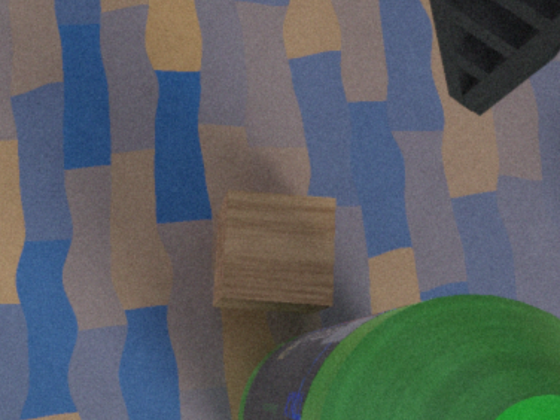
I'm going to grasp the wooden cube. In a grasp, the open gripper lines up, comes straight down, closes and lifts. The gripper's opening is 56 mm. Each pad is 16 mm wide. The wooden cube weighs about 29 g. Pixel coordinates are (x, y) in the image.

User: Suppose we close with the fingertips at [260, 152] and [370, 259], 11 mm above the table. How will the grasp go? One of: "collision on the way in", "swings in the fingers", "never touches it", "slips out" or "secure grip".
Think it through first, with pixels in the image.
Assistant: Way in: clear.
The fingers overlap it by 26 mm from their tips.
They meet a corner or a slope.
That's too steep for friction to hold.
Answer: slips out
